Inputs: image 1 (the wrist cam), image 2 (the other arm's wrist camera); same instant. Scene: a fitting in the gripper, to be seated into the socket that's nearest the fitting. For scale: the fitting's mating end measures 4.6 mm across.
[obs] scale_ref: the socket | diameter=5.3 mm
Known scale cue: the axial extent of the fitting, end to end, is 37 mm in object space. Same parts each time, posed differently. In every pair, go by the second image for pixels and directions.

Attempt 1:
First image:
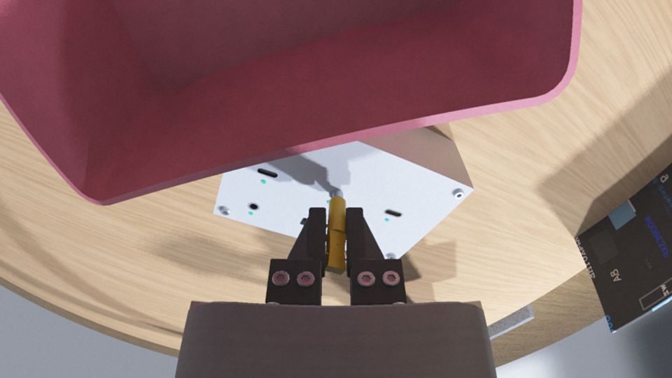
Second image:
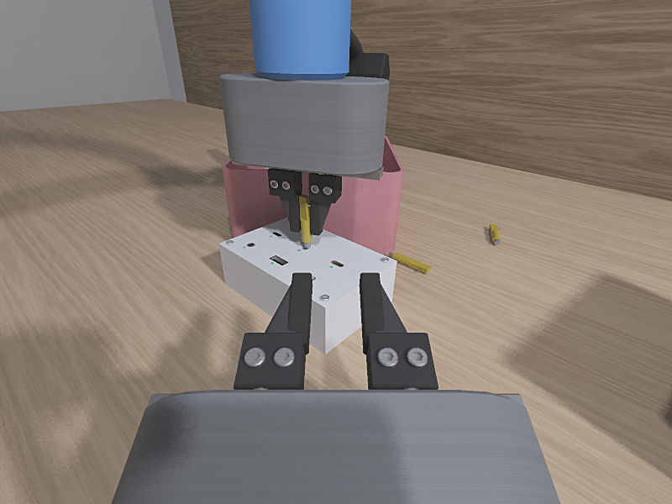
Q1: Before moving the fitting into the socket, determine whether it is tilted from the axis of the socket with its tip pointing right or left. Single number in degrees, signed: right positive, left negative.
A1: 2.0
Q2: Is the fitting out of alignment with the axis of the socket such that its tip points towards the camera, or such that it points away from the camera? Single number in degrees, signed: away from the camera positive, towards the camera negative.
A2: -0.7
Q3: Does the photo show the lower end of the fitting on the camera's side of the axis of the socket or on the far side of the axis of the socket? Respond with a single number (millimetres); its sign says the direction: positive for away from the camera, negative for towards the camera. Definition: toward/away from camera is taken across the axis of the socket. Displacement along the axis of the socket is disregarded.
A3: 1

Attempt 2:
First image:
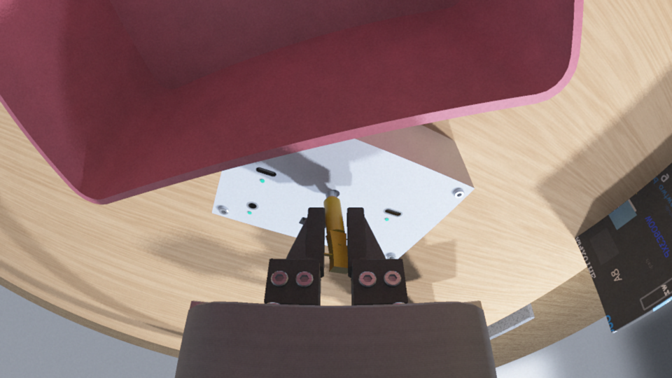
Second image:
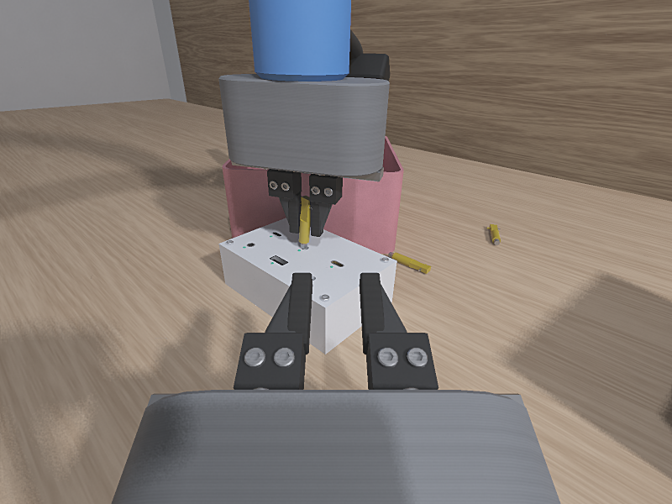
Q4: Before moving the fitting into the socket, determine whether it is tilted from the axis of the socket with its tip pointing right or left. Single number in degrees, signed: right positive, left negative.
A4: -5.3
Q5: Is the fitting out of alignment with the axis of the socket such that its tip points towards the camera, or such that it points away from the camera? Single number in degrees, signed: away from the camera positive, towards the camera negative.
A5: 2.7
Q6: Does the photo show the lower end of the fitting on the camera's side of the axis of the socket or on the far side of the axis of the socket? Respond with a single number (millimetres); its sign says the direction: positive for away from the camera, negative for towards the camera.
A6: 1
